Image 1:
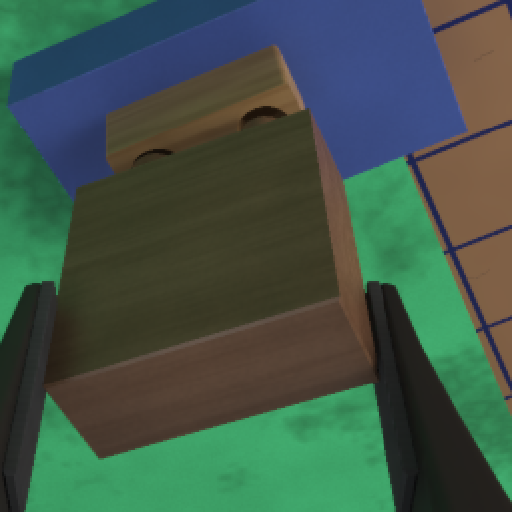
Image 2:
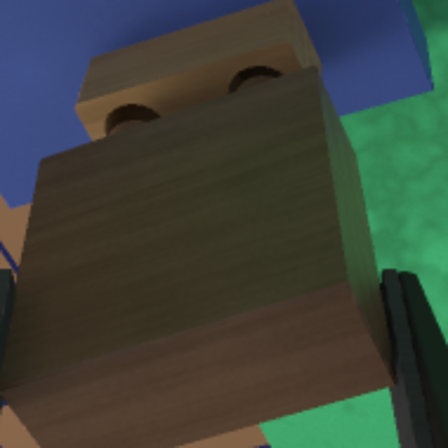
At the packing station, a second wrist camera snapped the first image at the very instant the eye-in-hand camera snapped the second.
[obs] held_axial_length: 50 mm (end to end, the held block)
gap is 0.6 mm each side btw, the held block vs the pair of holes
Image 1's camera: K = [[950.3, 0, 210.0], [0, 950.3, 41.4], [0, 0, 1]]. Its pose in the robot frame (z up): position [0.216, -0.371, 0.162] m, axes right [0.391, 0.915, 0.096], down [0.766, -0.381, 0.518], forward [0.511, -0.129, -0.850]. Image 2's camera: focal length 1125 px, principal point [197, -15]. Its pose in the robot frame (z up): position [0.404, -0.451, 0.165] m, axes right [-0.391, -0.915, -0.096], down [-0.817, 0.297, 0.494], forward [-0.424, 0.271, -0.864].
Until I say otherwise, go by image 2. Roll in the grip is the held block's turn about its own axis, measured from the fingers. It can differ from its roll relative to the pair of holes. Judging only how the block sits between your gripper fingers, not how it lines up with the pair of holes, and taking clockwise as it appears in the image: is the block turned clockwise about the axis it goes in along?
No
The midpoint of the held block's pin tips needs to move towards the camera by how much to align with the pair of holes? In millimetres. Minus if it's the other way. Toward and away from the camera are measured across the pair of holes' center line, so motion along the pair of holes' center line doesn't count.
0.4
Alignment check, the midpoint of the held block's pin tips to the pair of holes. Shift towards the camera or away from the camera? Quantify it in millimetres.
towards, 0.4 mm
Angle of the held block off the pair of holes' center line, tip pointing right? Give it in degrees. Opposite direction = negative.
-5
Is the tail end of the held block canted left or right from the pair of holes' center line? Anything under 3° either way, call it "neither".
right
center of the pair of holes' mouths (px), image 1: [210, 149]
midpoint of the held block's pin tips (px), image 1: [209, 152]
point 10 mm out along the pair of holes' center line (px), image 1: [216, 185]
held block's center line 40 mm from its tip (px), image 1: [210, 328]
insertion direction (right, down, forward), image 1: [-0.10, -0.52, 0.85]
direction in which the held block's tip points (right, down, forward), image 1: [-0.01, -0.52, 0.86]
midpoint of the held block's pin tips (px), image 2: [198, 119]
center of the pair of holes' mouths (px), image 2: [196, 111]
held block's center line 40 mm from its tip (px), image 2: [196, 322]
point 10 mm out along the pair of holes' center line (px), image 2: [190, 153]
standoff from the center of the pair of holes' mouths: 1.3 mm
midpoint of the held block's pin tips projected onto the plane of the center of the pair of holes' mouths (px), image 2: [199, 113]
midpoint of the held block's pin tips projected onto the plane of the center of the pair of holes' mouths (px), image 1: [209, 147]
